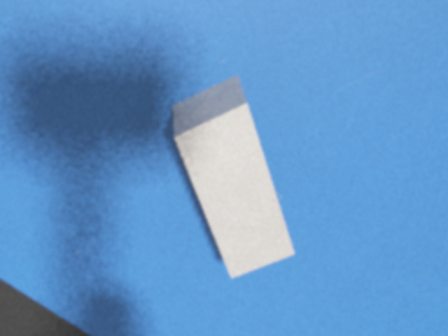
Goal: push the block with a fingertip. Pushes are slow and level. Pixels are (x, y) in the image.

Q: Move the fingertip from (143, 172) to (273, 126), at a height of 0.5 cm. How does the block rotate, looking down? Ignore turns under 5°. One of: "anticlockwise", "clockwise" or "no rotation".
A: clockwise
